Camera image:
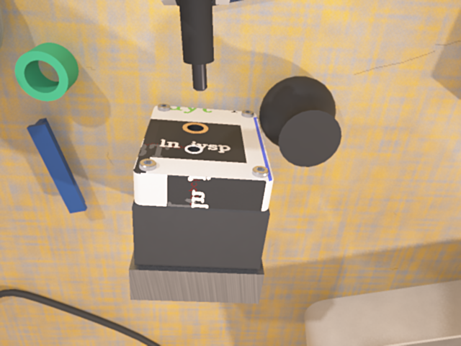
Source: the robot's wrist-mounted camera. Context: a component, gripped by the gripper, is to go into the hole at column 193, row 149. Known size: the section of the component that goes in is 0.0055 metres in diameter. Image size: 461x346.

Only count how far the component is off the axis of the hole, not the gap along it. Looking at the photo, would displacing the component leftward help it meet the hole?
Yes
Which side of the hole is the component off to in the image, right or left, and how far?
Right, 1.3 mm
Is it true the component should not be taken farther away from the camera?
No
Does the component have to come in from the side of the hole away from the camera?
No
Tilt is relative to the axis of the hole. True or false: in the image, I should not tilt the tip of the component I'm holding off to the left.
False
